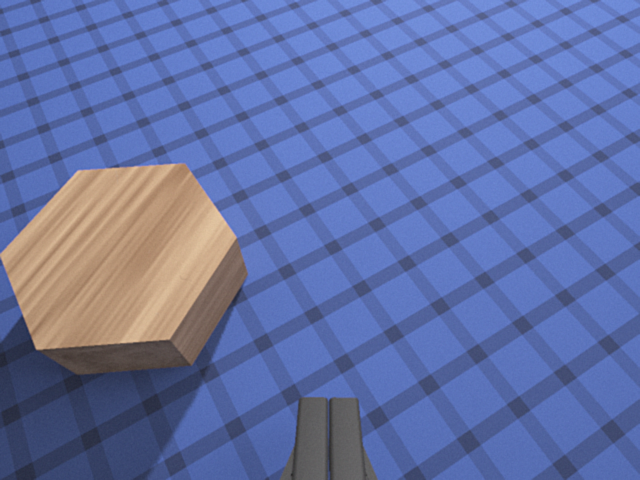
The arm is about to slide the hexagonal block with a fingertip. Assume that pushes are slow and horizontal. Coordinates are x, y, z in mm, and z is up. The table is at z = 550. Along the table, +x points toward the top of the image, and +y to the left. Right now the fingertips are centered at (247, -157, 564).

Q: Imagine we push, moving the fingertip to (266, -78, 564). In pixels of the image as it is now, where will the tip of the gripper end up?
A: (76, 347)

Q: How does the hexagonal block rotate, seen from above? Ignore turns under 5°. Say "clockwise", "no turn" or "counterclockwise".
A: clockwise
